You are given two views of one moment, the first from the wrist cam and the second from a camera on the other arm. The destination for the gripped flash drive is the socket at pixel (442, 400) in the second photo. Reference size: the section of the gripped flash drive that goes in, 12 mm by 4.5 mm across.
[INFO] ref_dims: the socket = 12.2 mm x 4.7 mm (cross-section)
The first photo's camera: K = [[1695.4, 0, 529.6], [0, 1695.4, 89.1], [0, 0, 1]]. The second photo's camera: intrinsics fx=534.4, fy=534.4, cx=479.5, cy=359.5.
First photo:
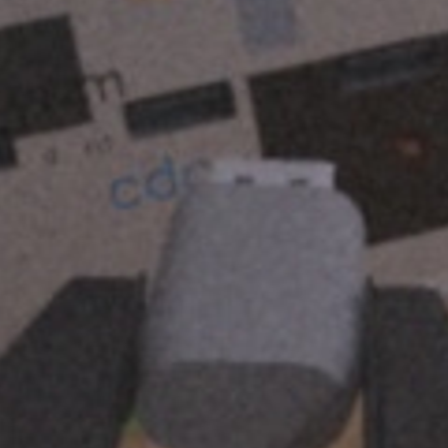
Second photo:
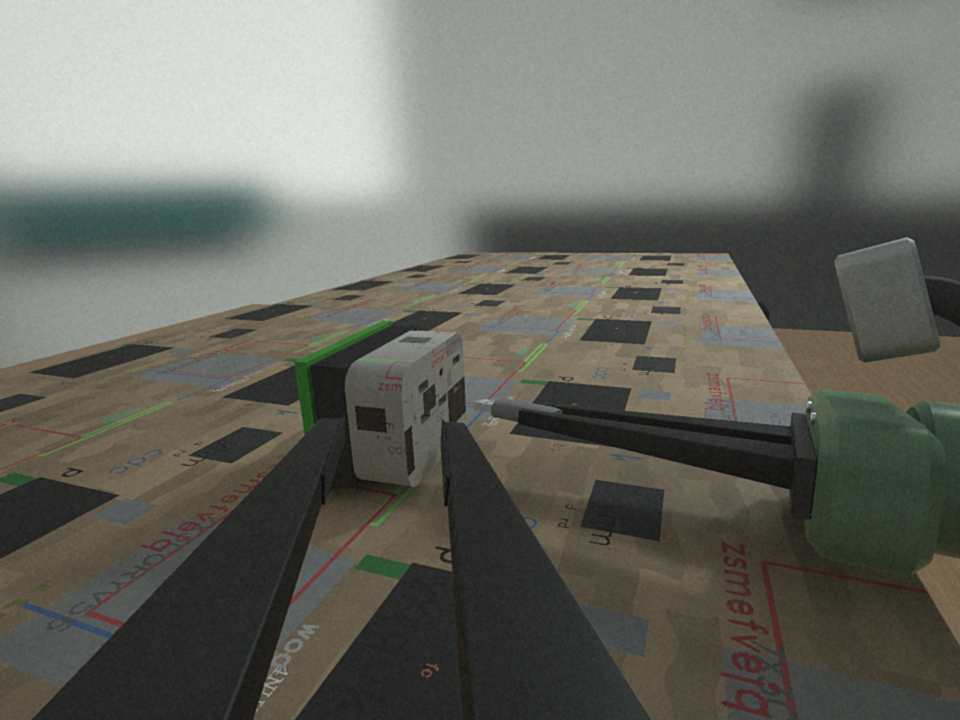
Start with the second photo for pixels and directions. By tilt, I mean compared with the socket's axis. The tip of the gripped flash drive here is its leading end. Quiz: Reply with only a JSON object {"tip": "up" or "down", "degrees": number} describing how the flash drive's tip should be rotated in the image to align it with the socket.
{"tip": "down", "degrees": 5}

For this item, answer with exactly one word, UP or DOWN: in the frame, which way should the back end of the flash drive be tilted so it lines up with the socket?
UP

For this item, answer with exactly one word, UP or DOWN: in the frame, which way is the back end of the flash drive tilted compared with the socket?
DOWN

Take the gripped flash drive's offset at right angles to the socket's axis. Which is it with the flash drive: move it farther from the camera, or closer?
Move it closer to the camera, 7.5 mm.

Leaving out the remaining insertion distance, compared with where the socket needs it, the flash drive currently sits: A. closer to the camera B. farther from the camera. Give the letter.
B

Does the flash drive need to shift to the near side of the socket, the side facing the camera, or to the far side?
near

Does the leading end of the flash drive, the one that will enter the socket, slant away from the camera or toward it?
away

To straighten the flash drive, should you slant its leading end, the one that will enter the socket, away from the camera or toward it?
toward

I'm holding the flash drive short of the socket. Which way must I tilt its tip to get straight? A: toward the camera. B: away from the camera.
A

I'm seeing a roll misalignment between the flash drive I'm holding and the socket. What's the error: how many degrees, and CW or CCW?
12° CW

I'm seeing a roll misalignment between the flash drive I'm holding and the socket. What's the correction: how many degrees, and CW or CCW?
12° CCW

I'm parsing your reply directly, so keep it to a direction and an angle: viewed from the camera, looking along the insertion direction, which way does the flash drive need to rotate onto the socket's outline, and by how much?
counterclockwise 12°
